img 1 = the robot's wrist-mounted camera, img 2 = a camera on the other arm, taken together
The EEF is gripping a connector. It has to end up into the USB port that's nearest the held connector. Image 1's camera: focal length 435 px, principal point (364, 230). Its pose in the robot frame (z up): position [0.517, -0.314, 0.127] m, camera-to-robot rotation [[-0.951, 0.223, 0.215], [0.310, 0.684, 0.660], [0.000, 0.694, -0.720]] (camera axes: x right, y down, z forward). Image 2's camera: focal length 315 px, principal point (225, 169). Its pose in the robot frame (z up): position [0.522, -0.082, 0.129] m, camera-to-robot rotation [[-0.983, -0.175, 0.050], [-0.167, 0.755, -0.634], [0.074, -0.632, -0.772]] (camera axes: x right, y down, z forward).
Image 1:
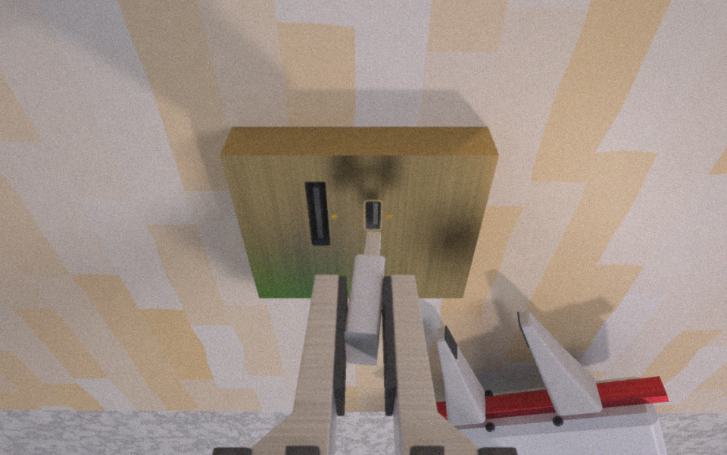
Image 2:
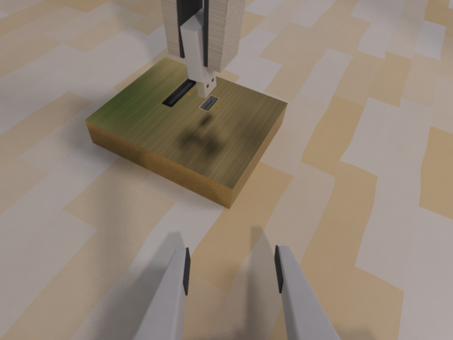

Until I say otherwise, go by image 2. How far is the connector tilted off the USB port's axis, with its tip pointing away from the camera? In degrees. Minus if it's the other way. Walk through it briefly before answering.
If it were straight, the connector would be seen about 53° from end-on
It's seen about 53° from end-on
Its back end leans 53 - 53 = 0°
Final answer: 0
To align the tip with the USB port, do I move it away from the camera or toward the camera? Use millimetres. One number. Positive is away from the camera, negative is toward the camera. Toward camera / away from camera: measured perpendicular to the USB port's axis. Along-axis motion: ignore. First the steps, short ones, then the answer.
Image 2: tip at (207, 91), USB port at (209, 103)
Image 1: tip at (373, 243), USB port at (373, 215)
Let g be the gap along the axis, d the offset away from image 2's camera, and s the offset to the right in image 2
s ≈ -1.3 mm
In image 2 it looks 6.1 mm out along the axis: 0.78 g + 0.63 d = 6.1
In image 1 it looks 9.0 mm out along the axis: 0.67 g - 0.67 d - 0.33 s = 9.0
Solving: g = 10.0 mm, d = -2.8 mm
Final answer: 2.8
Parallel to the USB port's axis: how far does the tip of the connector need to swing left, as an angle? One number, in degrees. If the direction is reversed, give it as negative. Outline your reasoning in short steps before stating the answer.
Tip at (207, 91)
30 mm back along its center line: (201, 36)
If it were straight, that would be at (209, 36)
The difference has a component of 8.3 px left
At about 2.22 px/mm, that's 8.3 / 2.22 = 3.7 mm
Its back end leans asin(3.7 / 30) = 7° that way, so its tip points right
Final answer: 7
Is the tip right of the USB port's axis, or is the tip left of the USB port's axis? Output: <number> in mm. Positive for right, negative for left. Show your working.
Tip at (207, 91), USB port at (209, 103)
Gap along the axis ≈ 10.1 mm
Pushed straight in, it lands at (206, 106)
Its miss has a component of 2.4 px left
Scale that way ≈ 1.81 px/mm
Offset = 2.4 / 1.81 = 1.3 mm
Final answer: -1.3
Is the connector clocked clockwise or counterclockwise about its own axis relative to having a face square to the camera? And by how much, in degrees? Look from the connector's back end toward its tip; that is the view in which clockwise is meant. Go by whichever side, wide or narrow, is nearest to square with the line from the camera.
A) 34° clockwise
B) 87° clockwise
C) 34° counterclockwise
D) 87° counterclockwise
A
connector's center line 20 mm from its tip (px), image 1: (367, 294)
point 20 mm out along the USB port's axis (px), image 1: (374, 259)
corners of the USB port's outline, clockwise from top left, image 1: (365, 201), (381, 201), (380, 229), (365, 229)
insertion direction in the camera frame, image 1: [0.00, -0.69, 0.72]
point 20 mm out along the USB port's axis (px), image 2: (210, 71)
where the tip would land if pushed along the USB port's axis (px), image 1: (373, 222)
